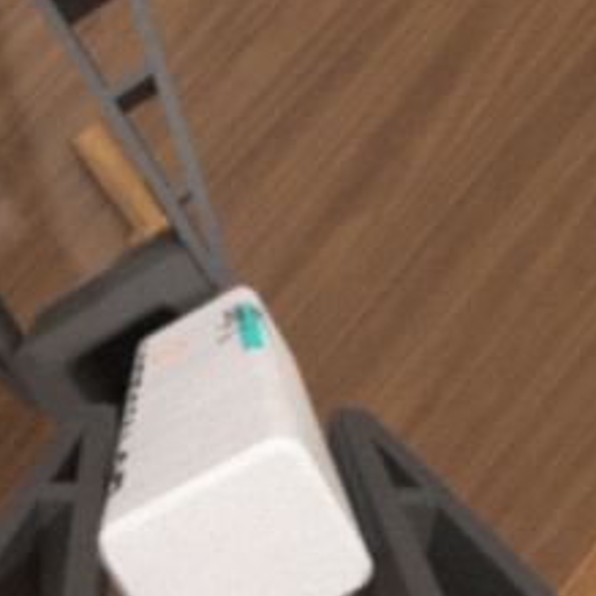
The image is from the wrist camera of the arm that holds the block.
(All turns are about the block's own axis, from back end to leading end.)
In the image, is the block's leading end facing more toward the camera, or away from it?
Away
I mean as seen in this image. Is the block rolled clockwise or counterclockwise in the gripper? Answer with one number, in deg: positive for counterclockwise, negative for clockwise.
32
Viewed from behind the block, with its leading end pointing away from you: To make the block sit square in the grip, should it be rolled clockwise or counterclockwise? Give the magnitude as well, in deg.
32° clockwise
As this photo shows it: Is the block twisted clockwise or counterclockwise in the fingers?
Counterclockwise
